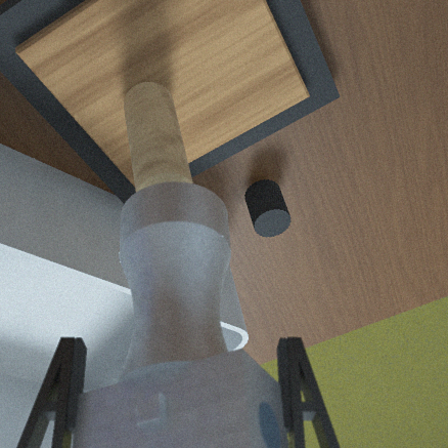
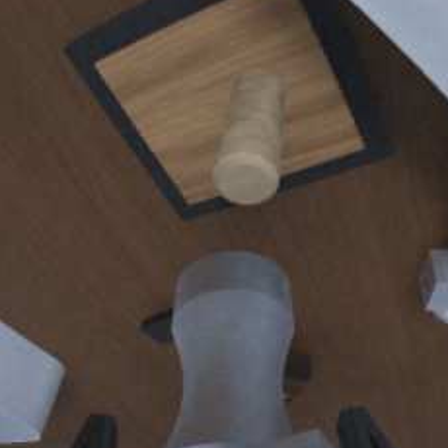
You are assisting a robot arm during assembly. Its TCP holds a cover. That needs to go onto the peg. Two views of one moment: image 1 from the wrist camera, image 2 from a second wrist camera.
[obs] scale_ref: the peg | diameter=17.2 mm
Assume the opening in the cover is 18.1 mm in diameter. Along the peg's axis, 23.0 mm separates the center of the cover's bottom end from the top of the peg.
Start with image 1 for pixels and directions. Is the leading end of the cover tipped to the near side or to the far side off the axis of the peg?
near side

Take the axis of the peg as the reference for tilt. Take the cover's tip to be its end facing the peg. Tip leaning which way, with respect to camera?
Toward the camera.

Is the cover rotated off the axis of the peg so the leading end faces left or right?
right

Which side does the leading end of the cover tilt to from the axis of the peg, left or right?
right

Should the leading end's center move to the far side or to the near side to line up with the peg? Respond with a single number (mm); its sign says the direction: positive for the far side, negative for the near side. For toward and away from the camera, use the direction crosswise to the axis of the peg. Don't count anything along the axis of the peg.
+14.3
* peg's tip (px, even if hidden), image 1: (166, 200)
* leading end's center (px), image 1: (174, 218)
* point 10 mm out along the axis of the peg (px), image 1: (171, 223)
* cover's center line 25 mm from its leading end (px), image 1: (176, 302)
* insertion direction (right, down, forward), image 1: [-0.17, -0.76, 0.62]
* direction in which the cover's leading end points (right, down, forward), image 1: [-0.05, -0.84, 0.54]
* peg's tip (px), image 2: (244, 184)
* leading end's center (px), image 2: (233, 292)
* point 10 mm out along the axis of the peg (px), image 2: (240, 211)
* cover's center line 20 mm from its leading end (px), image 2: (232, 359)
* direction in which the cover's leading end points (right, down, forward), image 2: [0.03, -0.46, 0.89]
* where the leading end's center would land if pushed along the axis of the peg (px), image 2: (243, 225)
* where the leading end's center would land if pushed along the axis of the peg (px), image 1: (163, 160)
